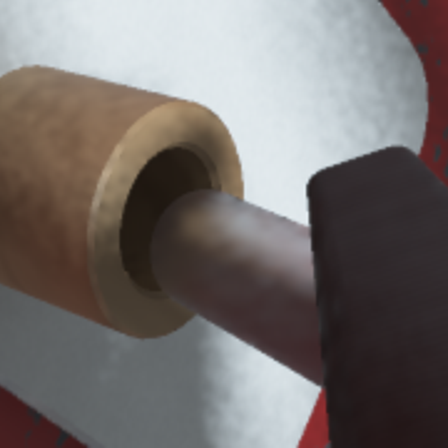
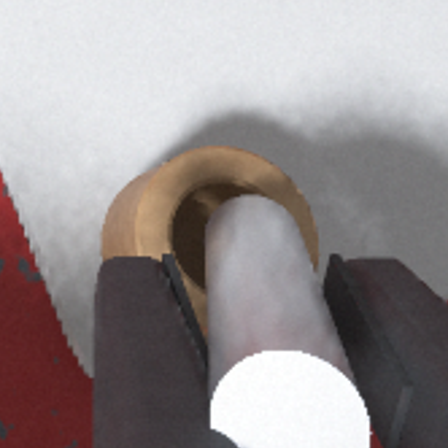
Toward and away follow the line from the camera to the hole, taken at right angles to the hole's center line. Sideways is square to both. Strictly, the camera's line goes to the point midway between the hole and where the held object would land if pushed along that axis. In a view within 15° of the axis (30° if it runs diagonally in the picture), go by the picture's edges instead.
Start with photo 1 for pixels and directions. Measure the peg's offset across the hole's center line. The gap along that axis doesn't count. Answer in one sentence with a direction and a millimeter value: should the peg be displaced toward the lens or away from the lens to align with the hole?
It should be displaced 0.8 mm toward the lens.
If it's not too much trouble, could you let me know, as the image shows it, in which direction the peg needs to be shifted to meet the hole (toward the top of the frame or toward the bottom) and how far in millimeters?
Toward the top of the frame, 1.3 mm
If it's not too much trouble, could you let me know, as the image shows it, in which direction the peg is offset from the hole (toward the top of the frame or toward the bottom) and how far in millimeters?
Toward the bottom of the frame, 1.3 mm
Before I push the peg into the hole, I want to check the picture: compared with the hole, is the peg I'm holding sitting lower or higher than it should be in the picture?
lower
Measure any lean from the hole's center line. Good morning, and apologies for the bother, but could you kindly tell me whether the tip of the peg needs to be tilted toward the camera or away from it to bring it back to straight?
Toward
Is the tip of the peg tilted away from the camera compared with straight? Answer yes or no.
yes
